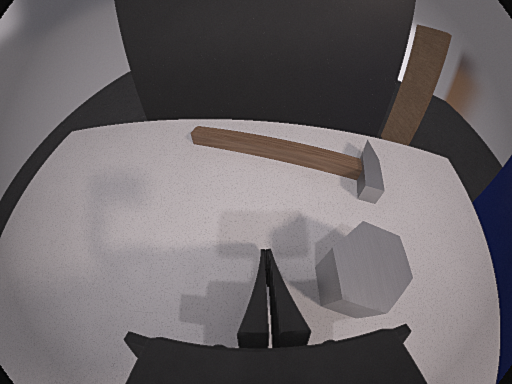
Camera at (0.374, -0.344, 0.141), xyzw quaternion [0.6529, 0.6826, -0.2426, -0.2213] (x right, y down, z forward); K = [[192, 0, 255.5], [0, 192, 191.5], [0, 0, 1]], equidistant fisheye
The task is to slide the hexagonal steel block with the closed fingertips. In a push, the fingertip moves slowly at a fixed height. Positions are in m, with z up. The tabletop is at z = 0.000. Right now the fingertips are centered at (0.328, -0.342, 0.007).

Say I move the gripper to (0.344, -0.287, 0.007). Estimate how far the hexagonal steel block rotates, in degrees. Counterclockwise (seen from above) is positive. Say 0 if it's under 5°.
0

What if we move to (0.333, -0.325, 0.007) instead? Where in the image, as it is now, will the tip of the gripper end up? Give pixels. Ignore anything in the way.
(289, 264)

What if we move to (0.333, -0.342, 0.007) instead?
(265, 264)

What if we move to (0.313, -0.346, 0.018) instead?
(260, 232)
